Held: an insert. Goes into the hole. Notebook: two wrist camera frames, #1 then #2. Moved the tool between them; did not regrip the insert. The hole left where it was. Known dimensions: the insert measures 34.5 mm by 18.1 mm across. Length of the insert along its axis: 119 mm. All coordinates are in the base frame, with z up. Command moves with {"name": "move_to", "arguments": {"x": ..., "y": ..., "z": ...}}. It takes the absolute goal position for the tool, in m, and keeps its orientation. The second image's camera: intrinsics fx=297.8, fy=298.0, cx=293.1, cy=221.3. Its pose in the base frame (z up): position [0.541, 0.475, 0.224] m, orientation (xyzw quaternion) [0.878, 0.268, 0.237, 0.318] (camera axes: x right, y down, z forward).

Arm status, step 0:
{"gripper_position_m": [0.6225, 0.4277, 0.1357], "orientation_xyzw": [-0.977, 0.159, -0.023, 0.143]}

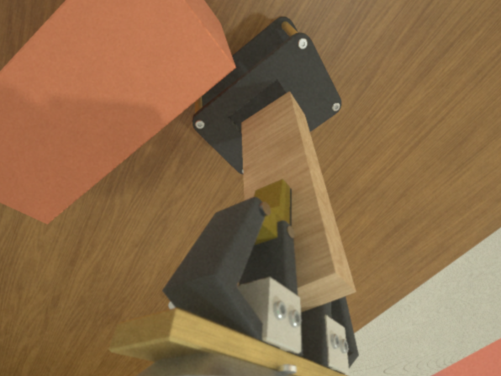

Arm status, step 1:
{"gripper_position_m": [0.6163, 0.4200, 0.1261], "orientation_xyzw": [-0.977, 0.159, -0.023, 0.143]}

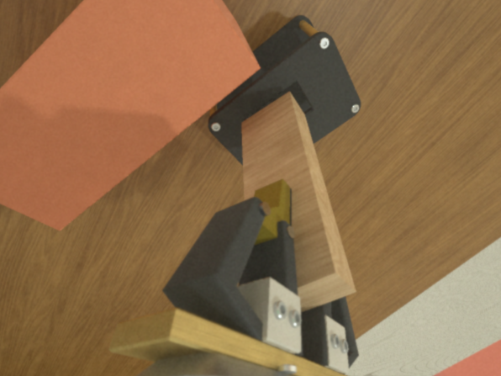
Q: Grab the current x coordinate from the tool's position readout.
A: 0.6163

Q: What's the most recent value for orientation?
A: [-0.977, 0.159, -0.023, 0.143]

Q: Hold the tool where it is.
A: {"name": "move_to", "arguments": {"x": 0.6163, "y": 0.4200, "z": 0.1261}}
